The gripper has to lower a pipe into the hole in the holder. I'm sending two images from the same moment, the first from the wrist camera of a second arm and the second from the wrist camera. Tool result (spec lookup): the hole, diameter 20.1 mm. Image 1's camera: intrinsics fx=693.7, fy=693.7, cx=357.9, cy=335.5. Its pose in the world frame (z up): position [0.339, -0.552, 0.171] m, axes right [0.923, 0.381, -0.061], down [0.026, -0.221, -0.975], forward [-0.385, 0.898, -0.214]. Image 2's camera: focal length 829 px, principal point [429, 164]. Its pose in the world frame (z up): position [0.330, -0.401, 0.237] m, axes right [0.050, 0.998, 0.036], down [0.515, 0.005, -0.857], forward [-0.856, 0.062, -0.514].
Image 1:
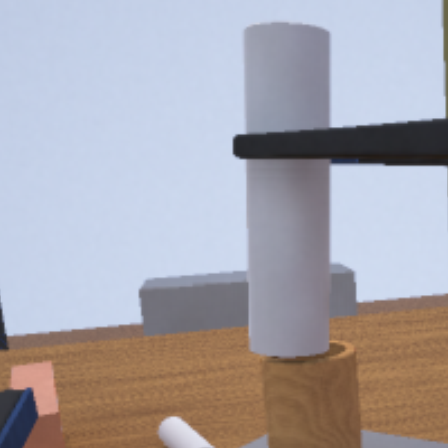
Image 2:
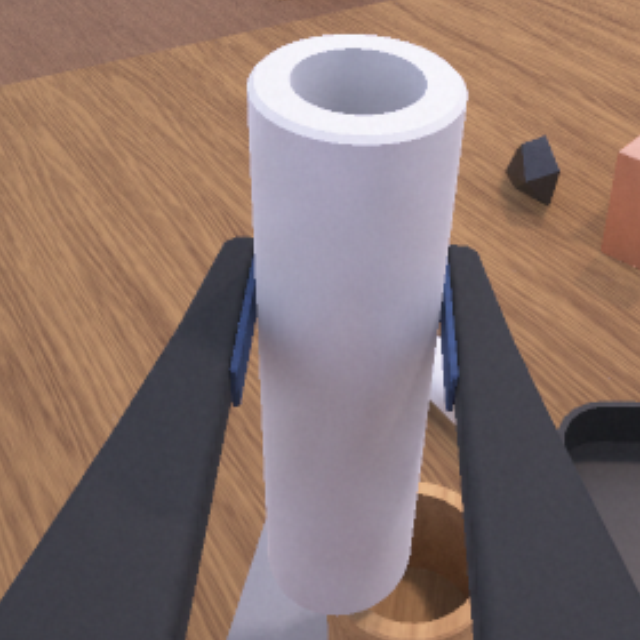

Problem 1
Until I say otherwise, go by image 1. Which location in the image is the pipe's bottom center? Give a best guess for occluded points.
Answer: [289, 347]
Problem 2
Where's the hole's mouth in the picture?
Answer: [307, 350]
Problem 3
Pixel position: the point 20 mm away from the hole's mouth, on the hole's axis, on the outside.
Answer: [301, 274]
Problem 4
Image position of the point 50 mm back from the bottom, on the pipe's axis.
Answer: [287, 137]
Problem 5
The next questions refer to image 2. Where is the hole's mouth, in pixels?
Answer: [412, 553]
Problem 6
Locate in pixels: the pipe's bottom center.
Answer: [339, 543]
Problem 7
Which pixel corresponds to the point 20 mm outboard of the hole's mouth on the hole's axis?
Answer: [416, 458]
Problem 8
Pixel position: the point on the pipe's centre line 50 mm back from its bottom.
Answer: [350, 273]
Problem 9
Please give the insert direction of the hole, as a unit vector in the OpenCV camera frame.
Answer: [-0.04, 0.86, 0.51]
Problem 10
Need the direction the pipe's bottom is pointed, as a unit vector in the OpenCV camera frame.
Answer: [-0.08, 0.82, 0.56]
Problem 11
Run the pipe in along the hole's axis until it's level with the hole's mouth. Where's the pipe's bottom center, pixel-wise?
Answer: [340, 558]
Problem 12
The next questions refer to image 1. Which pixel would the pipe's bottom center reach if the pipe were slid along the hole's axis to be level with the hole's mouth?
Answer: [290, 360]
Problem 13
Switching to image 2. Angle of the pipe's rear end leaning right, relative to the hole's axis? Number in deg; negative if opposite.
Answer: +3
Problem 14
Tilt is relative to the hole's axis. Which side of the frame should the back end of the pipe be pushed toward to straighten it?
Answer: Left
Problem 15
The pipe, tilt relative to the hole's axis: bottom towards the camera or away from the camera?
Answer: away
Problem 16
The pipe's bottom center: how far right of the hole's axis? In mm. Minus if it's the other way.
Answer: -10.3
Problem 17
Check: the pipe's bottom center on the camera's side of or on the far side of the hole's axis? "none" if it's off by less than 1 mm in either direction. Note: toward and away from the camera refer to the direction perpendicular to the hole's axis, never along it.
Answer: none
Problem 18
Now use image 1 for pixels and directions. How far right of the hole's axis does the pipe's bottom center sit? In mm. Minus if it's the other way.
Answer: -4.5
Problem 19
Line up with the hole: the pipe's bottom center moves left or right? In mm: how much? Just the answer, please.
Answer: right, 4.5 mm
